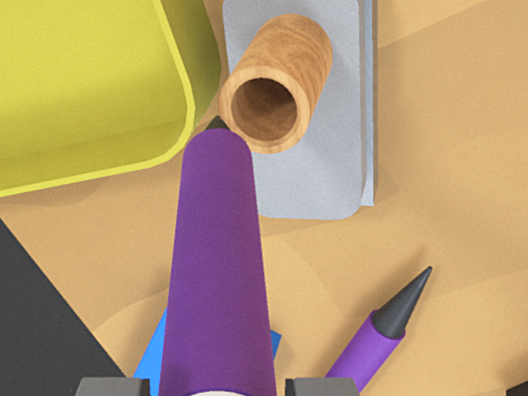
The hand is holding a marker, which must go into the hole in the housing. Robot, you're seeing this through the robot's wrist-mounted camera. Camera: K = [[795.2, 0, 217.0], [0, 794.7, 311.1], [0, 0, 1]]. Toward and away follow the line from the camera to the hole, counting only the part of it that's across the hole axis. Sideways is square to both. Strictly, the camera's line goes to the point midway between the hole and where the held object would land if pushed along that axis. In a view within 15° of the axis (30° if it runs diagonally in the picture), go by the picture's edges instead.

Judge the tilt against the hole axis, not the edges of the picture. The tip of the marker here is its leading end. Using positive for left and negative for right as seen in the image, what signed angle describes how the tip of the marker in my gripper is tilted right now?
10°

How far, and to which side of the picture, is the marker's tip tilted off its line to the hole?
10° to the left

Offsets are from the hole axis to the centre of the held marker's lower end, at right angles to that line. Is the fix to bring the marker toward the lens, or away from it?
Toward the lens, 8 mm.

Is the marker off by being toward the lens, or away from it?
Away from the lens, 8 mm.

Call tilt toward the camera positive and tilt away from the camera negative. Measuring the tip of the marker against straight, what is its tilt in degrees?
-14°

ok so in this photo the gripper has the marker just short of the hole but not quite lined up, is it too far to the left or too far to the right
too far to the left

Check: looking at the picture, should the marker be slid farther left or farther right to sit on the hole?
Farther right
